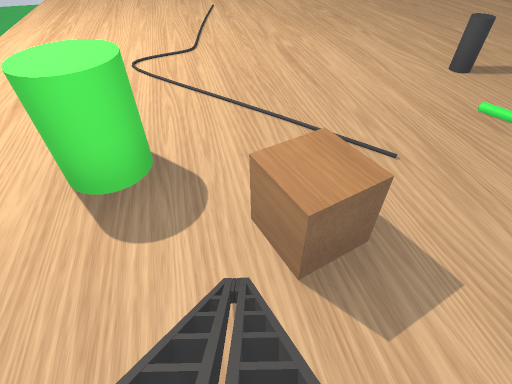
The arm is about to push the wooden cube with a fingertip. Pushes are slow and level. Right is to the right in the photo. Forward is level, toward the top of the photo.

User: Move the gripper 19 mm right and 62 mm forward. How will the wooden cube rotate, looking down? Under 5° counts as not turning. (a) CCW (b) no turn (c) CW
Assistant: c
